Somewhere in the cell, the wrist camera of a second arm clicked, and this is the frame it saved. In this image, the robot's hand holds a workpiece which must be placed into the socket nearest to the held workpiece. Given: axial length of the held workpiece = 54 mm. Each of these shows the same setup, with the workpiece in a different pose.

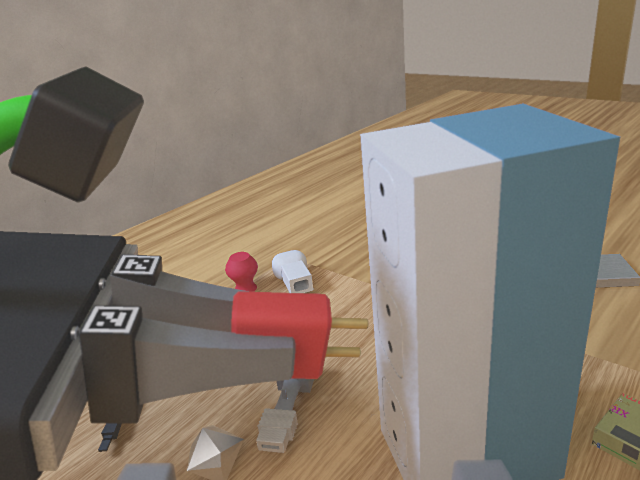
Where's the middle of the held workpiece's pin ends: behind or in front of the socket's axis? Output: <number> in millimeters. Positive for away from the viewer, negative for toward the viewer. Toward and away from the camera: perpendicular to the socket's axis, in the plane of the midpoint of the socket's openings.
1.3
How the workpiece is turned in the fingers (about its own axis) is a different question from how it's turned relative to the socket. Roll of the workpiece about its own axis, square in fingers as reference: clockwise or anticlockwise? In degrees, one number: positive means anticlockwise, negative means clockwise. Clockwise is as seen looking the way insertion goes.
-15
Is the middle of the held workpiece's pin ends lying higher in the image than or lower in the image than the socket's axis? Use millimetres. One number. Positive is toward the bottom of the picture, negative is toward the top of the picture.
1.4
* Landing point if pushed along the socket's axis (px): [389, 332]

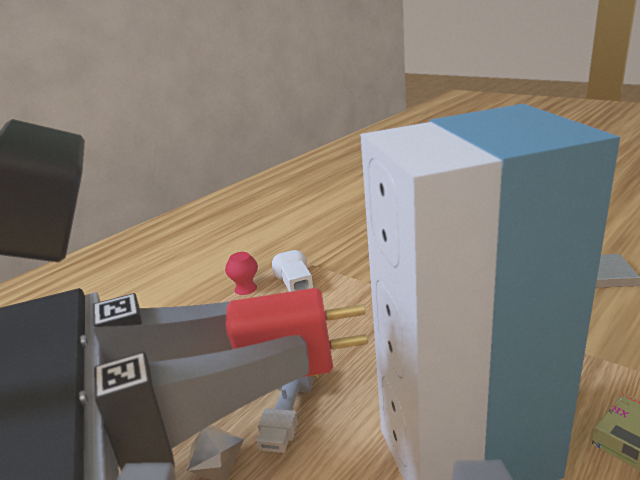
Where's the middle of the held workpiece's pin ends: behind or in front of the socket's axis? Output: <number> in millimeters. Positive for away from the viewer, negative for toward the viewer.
-3.2
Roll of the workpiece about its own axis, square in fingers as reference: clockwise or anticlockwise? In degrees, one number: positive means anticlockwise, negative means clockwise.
-13
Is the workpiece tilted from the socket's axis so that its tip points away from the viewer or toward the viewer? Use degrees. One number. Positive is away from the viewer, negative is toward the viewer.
-8
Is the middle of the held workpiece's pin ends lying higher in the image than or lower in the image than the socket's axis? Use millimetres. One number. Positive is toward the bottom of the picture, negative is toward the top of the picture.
-3.9
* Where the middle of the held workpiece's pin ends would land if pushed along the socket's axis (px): [388, 319]
